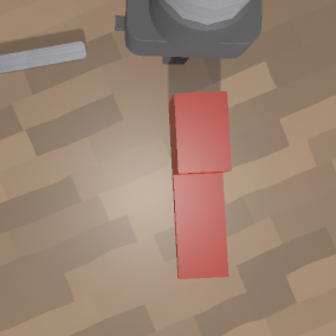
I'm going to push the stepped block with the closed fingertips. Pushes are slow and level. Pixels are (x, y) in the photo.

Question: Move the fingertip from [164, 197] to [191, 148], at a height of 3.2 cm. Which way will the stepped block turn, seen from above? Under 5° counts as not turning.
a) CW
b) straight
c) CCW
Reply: a
